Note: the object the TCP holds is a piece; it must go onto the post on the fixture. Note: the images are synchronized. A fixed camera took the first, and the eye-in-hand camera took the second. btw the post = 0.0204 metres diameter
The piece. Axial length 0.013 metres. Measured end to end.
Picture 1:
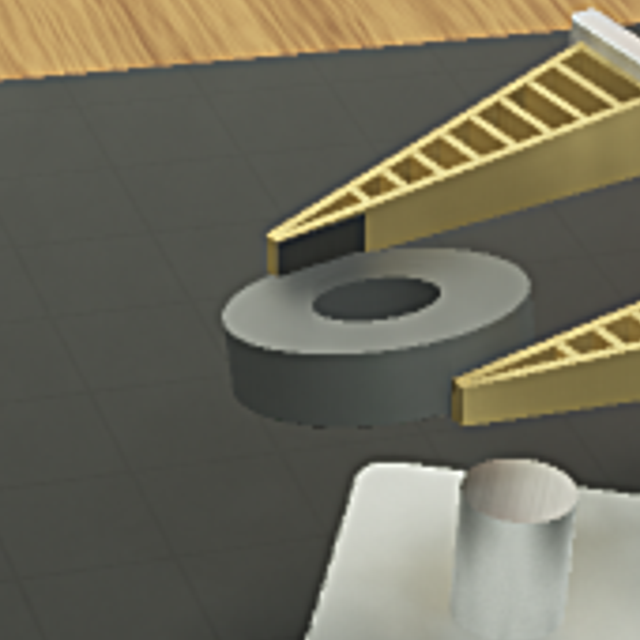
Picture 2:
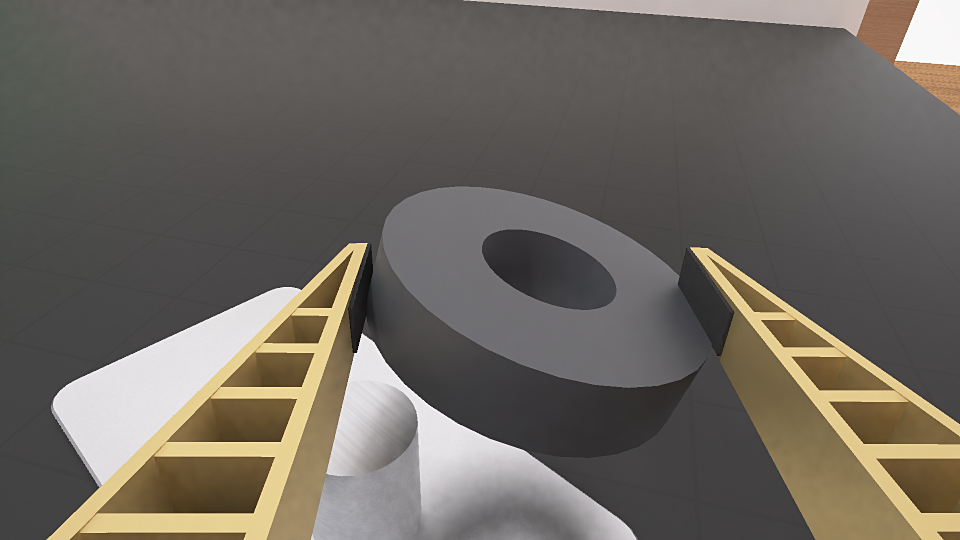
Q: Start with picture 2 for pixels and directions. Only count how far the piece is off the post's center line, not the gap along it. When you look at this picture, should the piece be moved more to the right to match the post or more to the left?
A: left
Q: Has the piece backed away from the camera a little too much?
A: Yes
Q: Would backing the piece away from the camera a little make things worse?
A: Yes
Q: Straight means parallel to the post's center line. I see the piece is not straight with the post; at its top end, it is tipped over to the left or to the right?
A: It is tipped to the right.
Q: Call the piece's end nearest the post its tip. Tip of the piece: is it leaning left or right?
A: Left.
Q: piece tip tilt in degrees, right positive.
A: -14.7
